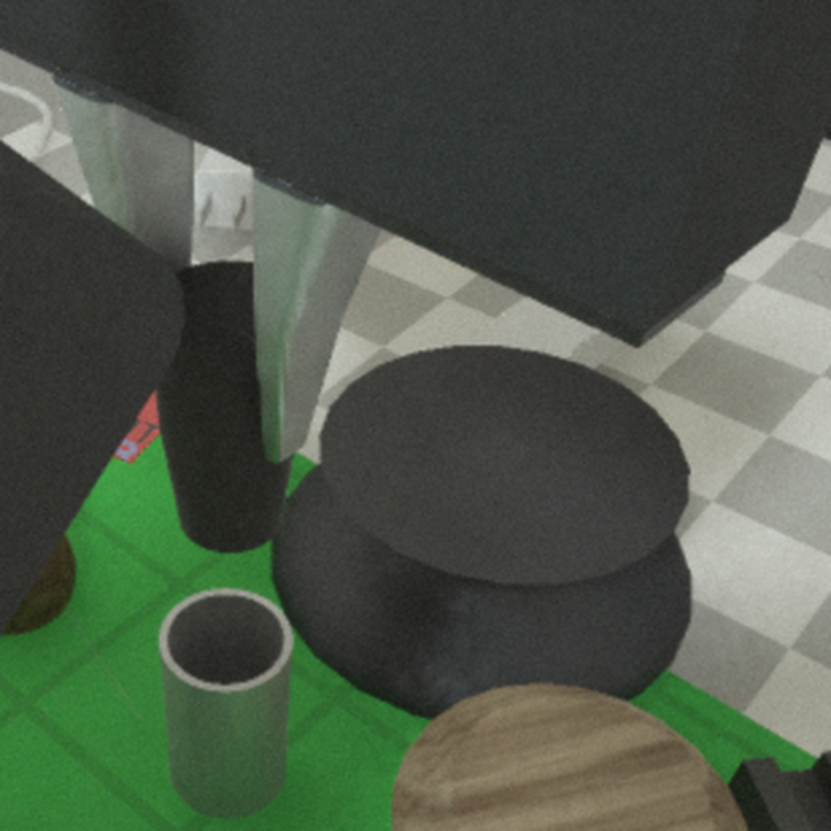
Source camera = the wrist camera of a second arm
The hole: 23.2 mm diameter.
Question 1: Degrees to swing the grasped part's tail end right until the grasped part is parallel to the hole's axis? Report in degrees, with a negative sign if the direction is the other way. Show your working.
Bottom at x=230, y=516
30 mm back along its center line: x=228, y=376
If it were straight, that would be at x=229, y=377
The difference has a component of 1.5 px left
At about 6.43 px/mm, that's 1.5 / 6.43 = 0.2 mm
Its tail end leans asin(0.2 / 30) = 0° that way
Answer: 0
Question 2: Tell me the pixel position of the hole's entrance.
x=225, y=638
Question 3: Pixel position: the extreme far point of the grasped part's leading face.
x=230, y=482
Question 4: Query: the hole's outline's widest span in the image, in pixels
117 px
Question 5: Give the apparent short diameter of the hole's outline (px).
90 px
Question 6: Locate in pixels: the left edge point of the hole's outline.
x=167, y=638
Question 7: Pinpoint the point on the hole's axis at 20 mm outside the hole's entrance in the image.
x=224, y=568
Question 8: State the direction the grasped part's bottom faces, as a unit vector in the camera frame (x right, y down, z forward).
[0.04, 0.68, 0.73]
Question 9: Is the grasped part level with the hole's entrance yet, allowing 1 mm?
No
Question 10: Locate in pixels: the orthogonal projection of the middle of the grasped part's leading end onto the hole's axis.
x=223, y=516
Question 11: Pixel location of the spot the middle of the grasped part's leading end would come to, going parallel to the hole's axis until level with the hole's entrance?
x=231, y=638
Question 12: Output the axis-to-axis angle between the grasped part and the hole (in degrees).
1 deg
